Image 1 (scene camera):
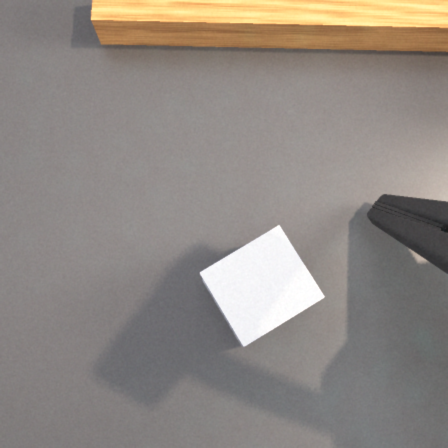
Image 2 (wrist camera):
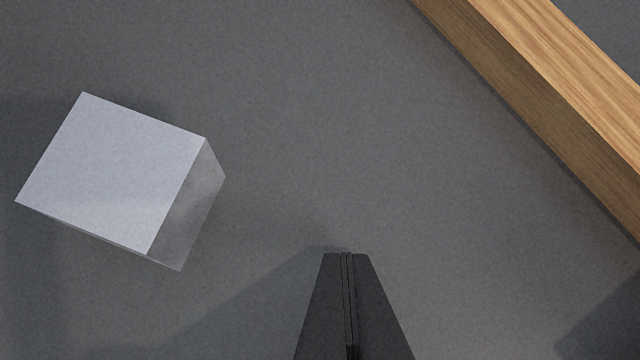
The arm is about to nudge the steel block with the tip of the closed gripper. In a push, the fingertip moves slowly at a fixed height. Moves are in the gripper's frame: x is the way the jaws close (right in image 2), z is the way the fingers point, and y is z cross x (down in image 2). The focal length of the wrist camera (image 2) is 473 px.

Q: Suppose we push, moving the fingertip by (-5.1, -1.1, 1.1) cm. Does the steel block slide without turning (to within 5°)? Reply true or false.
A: true
